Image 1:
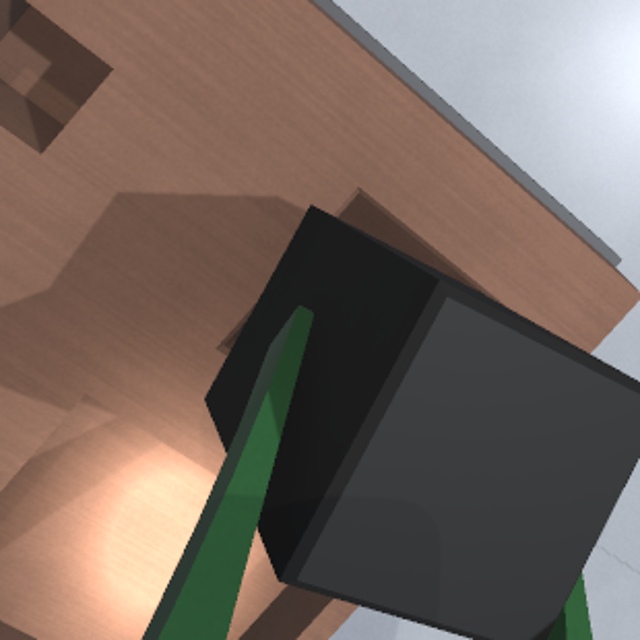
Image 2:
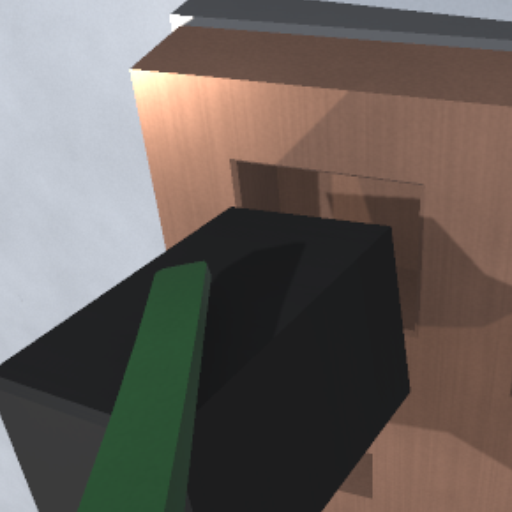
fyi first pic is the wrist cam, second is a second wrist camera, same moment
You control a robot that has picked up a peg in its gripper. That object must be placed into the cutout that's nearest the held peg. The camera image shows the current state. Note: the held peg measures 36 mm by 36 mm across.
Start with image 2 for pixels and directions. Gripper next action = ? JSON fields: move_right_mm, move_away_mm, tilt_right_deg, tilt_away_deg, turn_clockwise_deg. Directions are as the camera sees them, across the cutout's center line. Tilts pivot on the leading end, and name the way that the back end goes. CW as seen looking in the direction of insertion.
{"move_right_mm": -2.9, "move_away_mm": -3.5, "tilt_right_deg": 15, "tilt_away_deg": 1, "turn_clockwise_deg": 10}
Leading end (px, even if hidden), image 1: (349,341)
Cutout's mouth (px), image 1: (370,331)
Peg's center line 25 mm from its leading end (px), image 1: (395,386)
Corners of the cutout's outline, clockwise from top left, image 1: (359,194), (509,315), (381,456), (223,347)
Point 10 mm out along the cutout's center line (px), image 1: (374,352)
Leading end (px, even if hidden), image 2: (322,294)
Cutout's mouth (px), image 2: (327,251)
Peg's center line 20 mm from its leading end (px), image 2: (265,349)
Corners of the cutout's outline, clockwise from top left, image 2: (234,163), (419,188), (414,334), (252,303)
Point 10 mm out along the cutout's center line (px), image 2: (312,282)
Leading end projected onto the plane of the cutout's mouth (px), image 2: (334,269)
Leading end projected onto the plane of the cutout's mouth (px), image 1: (347,323)
